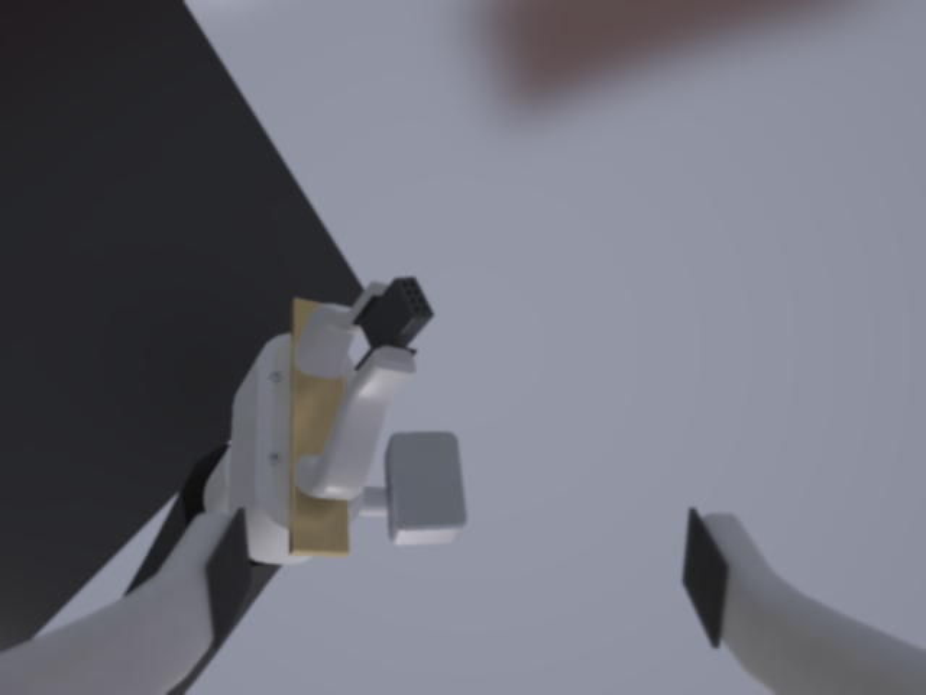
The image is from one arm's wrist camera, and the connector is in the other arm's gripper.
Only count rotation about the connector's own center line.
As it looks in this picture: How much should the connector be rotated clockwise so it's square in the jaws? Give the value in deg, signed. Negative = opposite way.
21
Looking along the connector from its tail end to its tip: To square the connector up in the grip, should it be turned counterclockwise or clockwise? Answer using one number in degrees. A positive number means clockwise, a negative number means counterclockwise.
-21
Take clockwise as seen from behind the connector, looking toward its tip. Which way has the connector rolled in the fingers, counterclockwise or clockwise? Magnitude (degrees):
clockwise, 21°
